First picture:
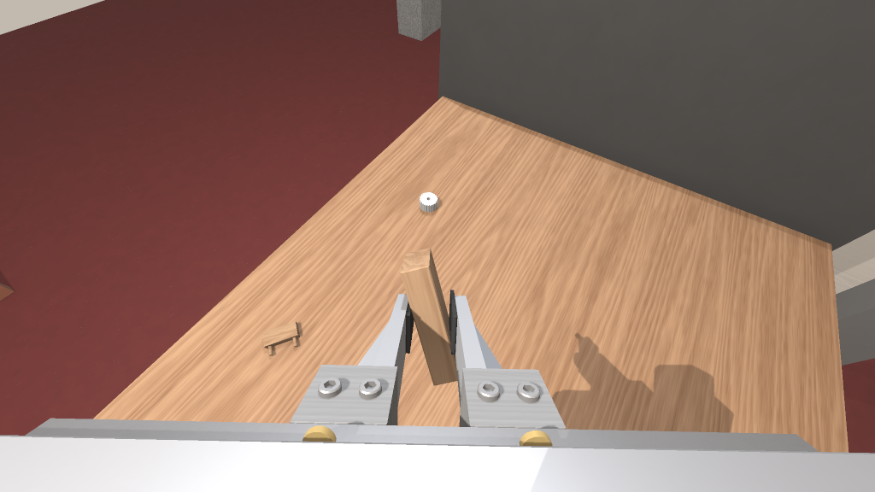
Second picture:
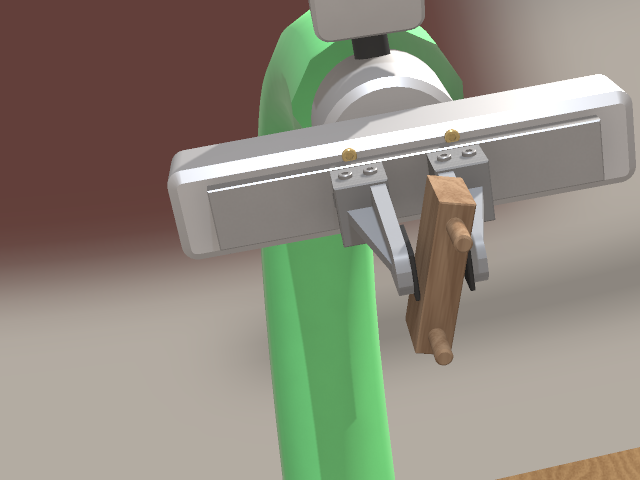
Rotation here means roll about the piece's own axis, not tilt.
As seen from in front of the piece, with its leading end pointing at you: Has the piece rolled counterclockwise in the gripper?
No

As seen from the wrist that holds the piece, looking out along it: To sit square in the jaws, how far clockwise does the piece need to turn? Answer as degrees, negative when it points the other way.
16
